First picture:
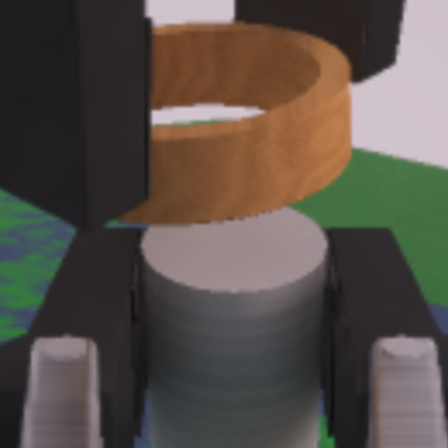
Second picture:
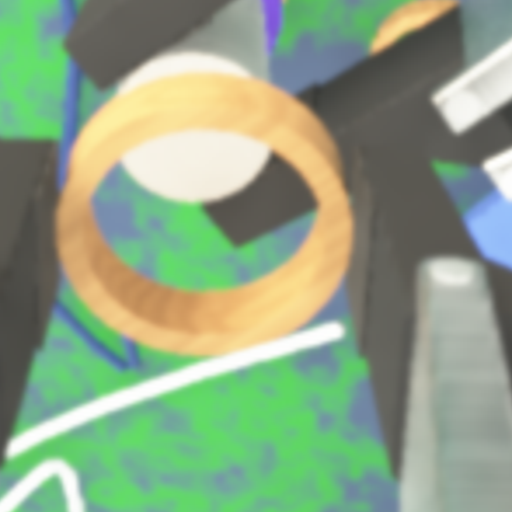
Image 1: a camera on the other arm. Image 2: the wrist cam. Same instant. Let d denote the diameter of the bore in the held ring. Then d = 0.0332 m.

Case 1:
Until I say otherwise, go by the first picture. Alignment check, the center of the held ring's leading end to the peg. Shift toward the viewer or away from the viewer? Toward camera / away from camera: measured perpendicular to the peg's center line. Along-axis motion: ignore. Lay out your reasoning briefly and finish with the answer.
The first picture: leading end at [192, 154], peg at [234, 242]
The second picture: leading end at [205, 197], peg at [193, 129]
Let g be the gap along the axis, d the offset away from the first picture's camera, and s the offset to the right in the first picture
s ≈ -5.4 mm
In the first picture it looks 11.2 mm out along the axis: 0.86 g + 0.5 d + 0.01 s = 11.2
In the second picture it looks 2.3 mm across the axis (right is positive): -0.75 d - 0.66 s = 2.3
Solving: g = 12.1 mm, d = 1.7 mm
Answer: toward

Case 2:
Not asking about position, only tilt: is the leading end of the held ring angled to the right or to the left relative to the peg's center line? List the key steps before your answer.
Leading end at [192, 154]
10 mm back along its center line: [186, 79]
If it were straight, that would be at [190, 81]
The difference has a component of 4.2 px to the left
At about 8.12 px/mm, that's 4.2 / 8.12 = 0.5 mm
Its tail end leans asin(0.5 / 10) = 3° that way, so its leading end points to the right
Answer: right

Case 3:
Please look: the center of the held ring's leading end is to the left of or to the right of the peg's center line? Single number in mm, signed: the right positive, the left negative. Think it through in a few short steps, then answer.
Leading end at [192, 154], peg at [234, 242]
Gap along the axis ≈ 12.1 mm
Pushed straight on, it lands at [193, 236]
Its miss has a component of 40.6 px to the left
Scale that way ≈ 7.59 px/mm
Offset = 40.6 / 7.59 = 5.3 mm
Answer: -5.3

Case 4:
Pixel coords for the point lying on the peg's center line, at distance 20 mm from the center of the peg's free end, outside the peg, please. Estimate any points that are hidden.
[234, 101]

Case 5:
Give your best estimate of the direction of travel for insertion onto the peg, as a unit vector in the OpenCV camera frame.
[0.00, 0.85, 0.53]

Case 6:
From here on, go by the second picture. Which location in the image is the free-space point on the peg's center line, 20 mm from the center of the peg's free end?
[189, 189]

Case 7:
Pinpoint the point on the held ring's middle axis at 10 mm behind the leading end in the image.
[204, 234]

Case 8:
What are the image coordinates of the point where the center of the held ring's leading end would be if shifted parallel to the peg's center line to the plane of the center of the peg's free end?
[206, 161]

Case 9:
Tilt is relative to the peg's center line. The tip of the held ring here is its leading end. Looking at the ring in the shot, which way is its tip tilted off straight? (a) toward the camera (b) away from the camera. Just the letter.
a

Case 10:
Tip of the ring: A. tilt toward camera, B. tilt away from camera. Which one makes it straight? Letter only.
B
